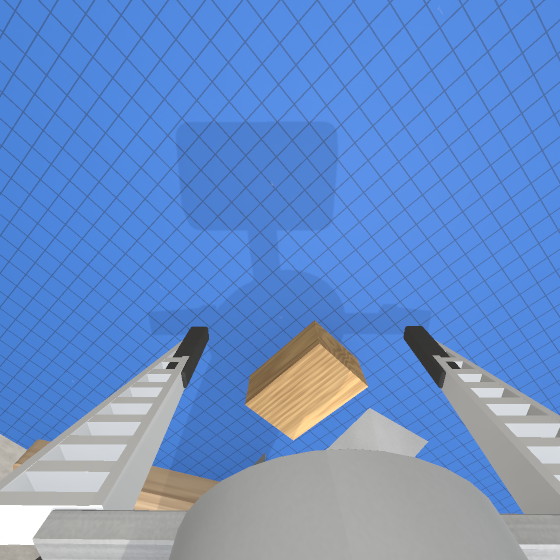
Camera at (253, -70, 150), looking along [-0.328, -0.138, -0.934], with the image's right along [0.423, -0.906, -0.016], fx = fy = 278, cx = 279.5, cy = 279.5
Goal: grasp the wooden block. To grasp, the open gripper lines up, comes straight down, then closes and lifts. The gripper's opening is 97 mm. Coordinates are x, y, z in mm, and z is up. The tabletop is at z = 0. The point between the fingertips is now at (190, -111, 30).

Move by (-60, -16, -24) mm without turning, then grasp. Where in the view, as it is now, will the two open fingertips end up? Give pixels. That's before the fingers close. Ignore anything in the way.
(209, 393) and (356, 393)

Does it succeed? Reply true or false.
false

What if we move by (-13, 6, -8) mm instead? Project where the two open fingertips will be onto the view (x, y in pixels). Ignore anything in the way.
(193, 340) and (373, 339)

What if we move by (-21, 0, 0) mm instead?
(195, 364) and (380, 364)
